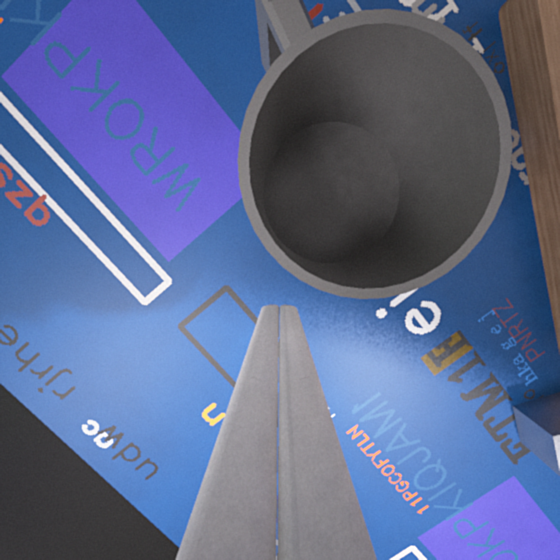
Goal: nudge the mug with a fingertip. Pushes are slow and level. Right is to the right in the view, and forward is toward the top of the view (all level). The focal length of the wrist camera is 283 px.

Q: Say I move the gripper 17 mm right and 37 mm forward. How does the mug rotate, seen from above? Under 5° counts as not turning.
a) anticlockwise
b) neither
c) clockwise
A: b

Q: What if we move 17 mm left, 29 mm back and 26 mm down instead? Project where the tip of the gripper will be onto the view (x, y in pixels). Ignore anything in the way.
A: [245, 353]
